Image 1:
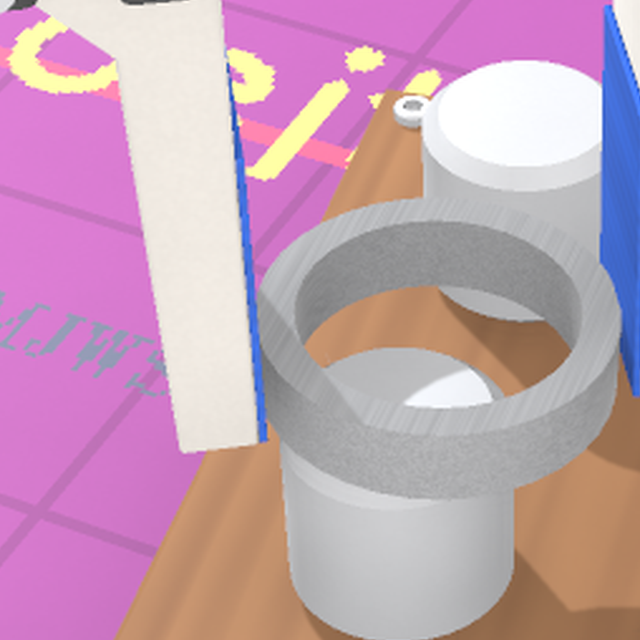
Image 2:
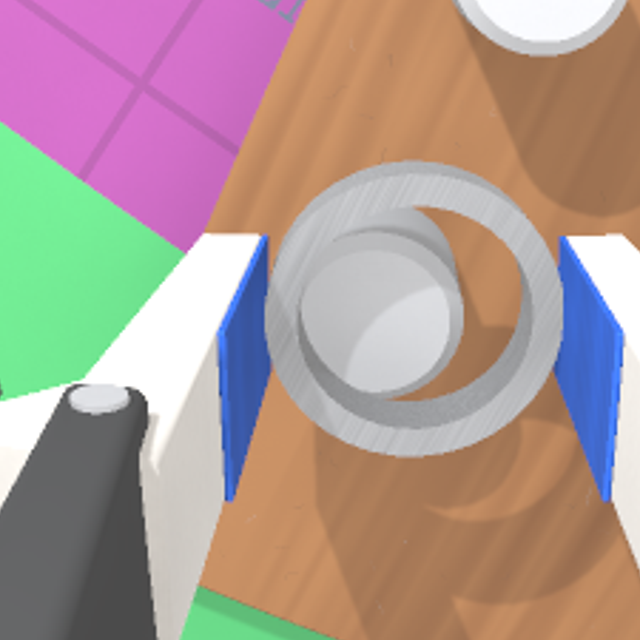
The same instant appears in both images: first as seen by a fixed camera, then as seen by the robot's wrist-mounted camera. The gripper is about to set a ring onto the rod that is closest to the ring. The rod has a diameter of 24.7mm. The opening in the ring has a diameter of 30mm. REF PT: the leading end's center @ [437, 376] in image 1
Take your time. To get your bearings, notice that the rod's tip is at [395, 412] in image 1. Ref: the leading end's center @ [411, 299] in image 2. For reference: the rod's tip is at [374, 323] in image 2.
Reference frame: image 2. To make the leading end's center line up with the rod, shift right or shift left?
Left
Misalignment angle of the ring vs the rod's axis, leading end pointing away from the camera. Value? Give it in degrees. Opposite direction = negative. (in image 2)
1
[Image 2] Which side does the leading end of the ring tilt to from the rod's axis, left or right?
Left
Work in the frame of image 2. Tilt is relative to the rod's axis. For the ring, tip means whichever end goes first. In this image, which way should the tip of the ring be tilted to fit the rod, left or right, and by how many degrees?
Right, 2 degrees
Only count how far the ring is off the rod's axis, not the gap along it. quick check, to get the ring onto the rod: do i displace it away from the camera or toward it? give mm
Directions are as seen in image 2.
away from the camera, 3.7 mm
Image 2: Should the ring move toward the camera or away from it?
away
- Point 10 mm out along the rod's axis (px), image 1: [392, 342]
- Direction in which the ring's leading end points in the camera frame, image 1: [-0.06, 0.77, 0.64]
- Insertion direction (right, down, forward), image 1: [-0.02, 0.76, 0.65]
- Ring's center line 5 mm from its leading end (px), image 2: [413, 311]
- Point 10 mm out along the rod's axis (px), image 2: [373, 349]
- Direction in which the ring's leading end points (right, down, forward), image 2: [-0.03, -0.12, 0.99]
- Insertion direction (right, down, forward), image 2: [0.01, -0.13, 0.99]
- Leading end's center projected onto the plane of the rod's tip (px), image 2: [411, 297]
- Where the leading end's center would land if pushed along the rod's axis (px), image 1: [437, 383]
